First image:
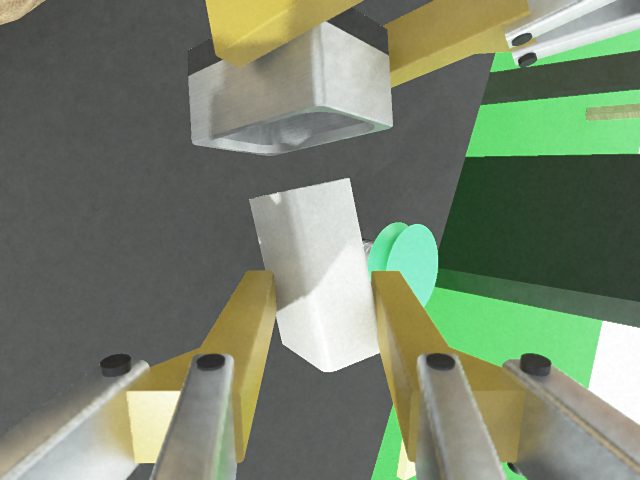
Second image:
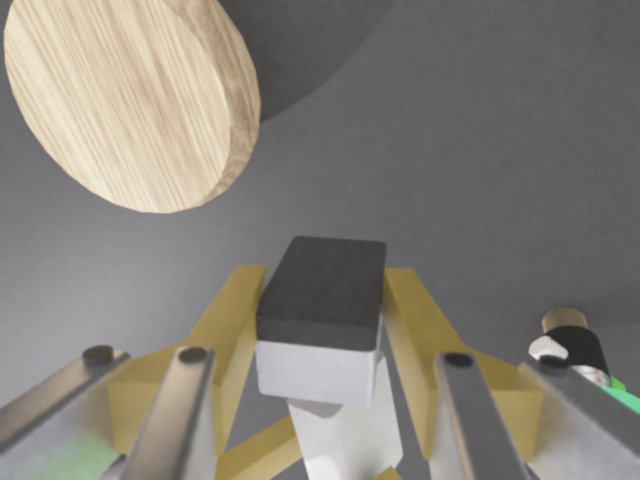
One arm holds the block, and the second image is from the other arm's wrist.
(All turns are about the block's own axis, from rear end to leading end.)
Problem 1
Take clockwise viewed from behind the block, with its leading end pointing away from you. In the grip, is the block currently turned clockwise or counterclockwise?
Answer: Clockwise
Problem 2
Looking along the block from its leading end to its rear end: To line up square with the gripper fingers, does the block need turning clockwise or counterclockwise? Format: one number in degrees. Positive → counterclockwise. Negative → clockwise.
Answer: -25.2
